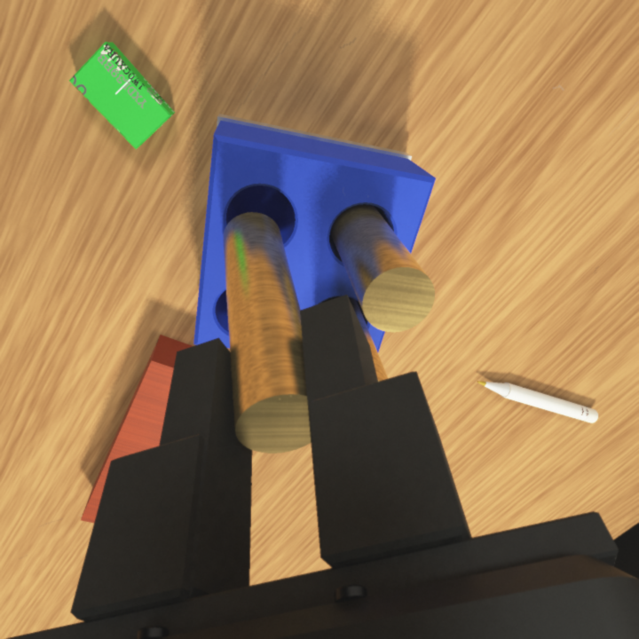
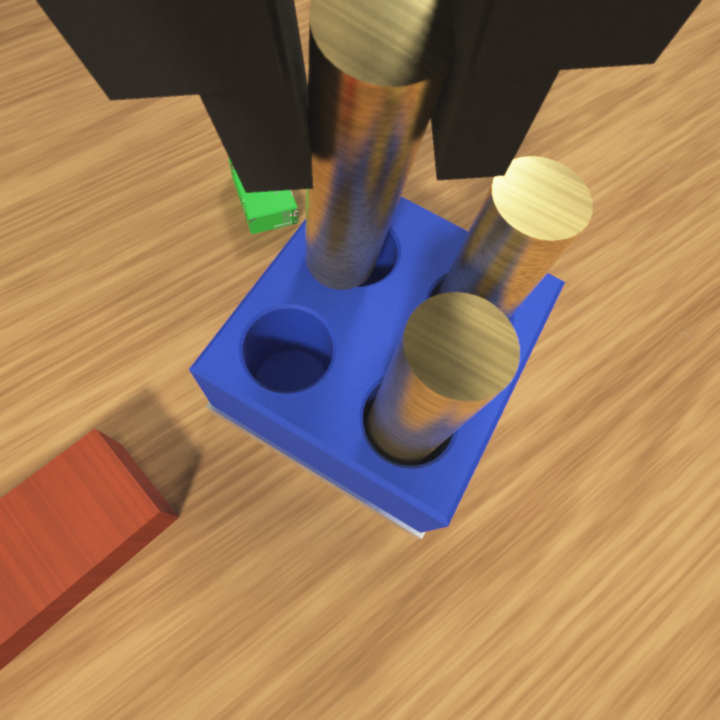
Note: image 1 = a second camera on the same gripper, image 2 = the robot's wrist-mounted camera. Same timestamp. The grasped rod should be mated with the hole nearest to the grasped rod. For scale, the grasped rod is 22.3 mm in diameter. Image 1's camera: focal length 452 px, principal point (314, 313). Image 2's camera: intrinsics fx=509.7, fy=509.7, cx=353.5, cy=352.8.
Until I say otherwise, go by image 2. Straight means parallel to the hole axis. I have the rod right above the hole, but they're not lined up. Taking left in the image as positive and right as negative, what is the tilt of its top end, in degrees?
-2.2°
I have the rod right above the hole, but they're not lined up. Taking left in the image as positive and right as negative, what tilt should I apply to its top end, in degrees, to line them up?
2.2°
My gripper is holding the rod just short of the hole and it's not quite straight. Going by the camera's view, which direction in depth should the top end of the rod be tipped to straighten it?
Away from the camera
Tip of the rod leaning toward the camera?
No
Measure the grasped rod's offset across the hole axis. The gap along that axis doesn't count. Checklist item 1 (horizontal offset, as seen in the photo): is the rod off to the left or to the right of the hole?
Left
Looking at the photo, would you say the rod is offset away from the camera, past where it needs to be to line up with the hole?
No
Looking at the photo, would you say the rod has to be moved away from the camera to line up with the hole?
Yes
